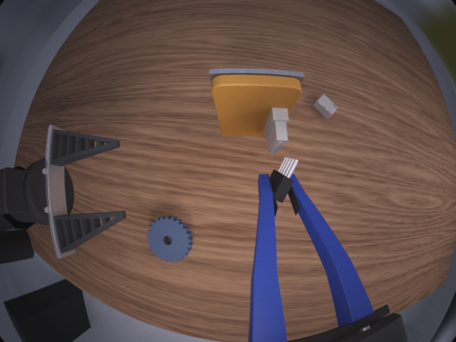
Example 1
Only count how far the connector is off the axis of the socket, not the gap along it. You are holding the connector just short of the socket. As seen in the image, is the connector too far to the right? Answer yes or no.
Yes
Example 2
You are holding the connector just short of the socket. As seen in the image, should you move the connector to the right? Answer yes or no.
No
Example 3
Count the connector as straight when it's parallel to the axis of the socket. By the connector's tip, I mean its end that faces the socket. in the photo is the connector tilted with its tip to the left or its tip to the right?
right
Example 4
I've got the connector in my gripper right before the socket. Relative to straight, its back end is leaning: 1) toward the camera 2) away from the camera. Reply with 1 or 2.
2
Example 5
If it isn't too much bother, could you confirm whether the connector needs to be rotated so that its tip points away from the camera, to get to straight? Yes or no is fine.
Yes
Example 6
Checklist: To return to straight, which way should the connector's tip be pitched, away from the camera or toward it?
The tip should be pitched 8° away from the camera.
